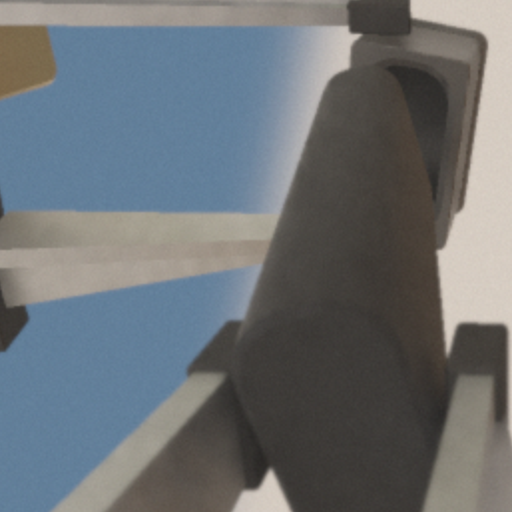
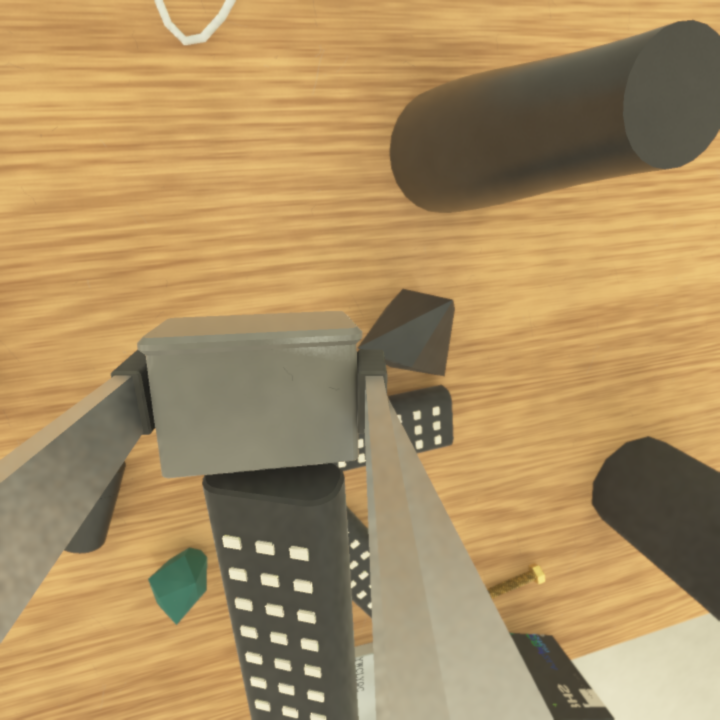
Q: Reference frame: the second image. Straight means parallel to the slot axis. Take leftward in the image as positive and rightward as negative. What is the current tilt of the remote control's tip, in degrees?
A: 2.9°
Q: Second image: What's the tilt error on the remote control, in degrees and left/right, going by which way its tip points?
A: 2.9° left
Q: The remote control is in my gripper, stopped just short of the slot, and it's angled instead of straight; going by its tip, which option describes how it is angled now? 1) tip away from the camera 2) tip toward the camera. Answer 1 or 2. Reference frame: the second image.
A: 2
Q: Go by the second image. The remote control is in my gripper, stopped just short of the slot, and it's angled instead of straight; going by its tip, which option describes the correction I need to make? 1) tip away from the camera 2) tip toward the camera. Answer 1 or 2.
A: 1
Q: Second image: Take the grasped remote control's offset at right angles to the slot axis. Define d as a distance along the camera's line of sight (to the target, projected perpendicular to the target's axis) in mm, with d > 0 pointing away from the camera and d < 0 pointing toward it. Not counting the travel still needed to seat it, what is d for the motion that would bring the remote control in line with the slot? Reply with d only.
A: 4
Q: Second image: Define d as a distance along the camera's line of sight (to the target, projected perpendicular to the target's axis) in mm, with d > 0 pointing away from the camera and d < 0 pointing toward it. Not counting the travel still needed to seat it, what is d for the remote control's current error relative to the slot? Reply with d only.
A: -4
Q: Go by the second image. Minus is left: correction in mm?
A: -2 mm
